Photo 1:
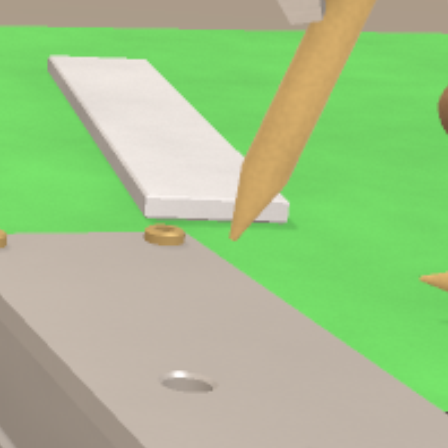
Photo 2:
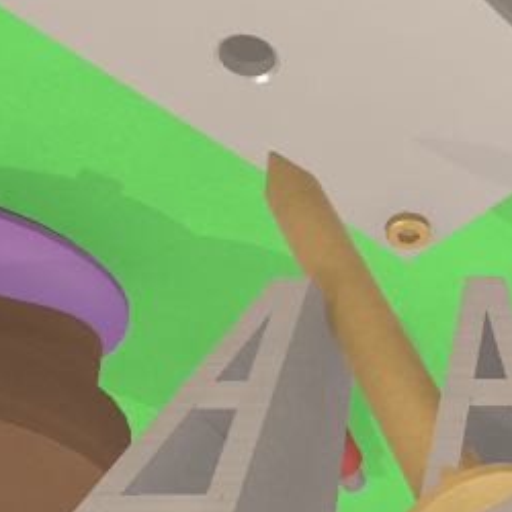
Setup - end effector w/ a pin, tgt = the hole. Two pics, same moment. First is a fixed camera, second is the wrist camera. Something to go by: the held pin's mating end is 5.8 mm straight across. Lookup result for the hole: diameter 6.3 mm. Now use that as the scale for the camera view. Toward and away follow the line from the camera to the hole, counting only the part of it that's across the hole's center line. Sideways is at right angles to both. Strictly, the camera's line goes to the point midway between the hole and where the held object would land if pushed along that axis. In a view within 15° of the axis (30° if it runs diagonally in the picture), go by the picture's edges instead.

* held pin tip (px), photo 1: [232, 239]
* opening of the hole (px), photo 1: [187, 382]
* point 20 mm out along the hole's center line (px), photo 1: [203, 224]
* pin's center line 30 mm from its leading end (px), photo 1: [345, 6]
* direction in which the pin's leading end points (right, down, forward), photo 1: [-0.39, 0.89, 0.22]
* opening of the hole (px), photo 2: [247, 59]
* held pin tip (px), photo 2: [272, 154]
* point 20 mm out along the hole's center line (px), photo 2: [240, 173]
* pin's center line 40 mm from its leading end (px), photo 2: [389, 370]
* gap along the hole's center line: 18 mm
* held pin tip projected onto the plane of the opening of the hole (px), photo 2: [275, 51]
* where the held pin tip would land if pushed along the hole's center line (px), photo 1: [217, 384]
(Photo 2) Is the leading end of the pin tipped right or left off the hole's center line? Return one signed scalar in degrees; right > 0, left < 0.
-14
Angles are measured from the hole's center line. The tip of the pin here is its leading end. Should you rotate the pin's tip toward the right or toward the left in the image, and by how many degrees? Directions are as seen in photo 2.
Toward the right, 14°
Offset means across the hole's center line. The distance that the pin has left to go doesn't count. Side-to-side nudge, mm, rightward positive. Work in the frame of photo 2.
-3 mm
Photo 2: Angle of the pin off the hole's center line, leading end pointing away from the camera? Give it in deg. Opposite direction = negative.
16
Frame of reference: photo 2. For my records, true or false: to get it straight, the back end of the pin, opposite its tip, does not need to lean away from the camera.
False
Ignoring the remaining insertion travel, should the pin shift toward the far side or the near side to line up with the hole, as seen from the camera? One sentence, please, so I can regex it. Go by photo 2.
It should shift toward the far side.
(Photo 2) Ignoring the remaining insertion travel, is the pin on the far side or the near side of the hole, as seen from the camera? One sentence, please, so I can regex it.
It is on the near side.
